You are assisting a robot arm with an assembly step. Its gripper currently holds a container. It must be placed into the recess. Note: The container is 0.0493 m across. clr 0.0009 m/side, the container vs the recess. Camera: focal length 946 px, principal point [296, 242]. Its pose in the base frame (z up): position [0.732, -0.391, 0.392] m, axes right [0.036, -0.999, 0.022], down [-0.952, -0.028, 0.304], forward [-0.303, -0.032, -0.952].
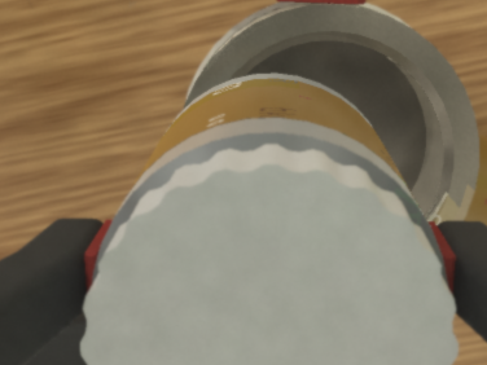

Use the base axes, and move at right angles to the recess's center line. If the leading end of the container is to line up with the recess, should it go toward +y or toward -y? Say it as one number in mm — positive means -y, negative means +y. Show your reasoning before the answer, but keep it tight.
Move to the right ≈ 12.3 mm, along [0.03, -1.00, 0.00]
Move toward the bottom of the picture ≈ -4.4 mm, along [-1.00, -0.04, 0.05]
y: 12.3 × -1.0 + -4.4 × -0.04 = -12.1 mm
Answer: 12.1

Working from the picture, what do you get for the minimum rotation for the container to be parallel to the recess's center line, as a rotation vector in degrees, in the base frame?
[0, 2, 0]

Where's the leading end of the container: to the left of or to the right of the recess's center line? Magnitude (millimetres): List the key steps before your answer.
Leading end at [271, 193], recess at [328, 161]
Gap along the axis ≈ 12.5 mm
Pushed straight in, it lands at [271, 181]
Its miss has a component of 56.6 px to the left
Scale that way ≈ 4.6 px/mm
Offset = 56.6 / 4.6 = 12.3 mm
Answer: left, 12.3 mm

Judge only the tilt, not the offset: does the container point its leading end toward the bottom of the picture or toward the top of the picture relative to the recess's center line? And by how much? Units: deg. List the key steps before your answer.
Leading end at [271, 193]
50 mm back along its center line: [270, 271]
If it were straight, that would be at [271, 261]
The difference has a component of 10.0 px toward the bottom of the picture
At about 6.21 px/mm, that's 10.0 / 6.21 = 1.6 mm
Its rear end leans asin(1.6 / 50) = 2° that way, so its leading end points toward the top of the picture
Answer: up, 2°

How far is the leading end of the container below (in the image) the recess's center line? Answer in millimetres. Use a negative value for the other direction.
4.4

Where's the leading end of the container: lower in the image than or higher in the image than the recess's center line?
lower

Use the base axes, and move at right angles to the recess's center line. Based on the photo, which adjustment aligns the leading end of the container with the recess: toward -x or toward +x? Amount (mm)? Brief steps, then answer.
Move to the right ≈ 12.3 mm, along [0.03, -1.00, 0.00]
Move toward the bottom of the picture ≈ -4.4 mm, along [-1.00, -0.04, 0.05]
x: 12.3 × 0.03 + -4.4 × -1.0 = 4.8 mm
Answer: +x, 4.8 mm

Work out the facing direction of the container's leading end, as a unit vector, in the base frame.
[-0.01, 0.00, -1.00]

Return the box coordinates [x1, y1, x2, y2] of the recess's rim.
[211, 41, 444, 272]

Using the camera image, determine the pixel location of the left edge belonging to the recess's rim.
[210, 161]

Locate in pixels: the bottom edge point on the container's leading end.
[272, 296]

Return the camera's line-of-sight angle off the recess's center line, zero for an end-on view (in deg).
11°

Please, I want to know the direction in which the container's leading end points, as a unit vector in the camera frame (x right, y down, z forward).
[-0.02, -0.29, 0.96]
